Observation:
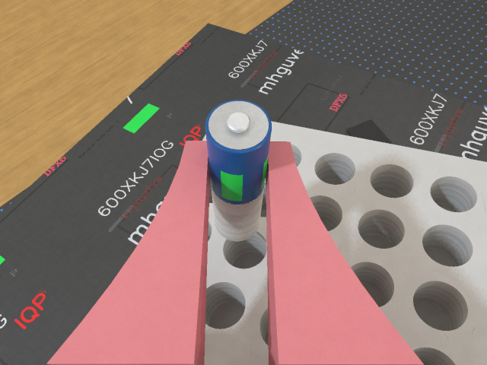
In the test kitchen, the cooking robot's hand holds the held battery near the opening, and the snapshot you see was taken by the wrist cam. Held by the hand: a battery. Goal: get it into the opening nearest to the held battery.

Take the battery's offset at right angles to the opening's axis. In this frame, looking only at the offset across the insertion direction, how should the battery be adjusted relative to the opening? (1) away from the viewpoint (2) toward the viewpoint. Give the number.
2
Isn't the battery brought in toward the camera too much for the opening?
No
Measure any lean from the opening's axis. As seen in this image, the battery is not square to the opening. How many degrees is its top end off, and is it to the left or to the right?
6 degrees, to the right
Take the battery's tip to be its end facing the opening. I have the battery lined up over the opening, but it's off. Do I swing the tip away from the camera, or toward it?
Toward the camera.
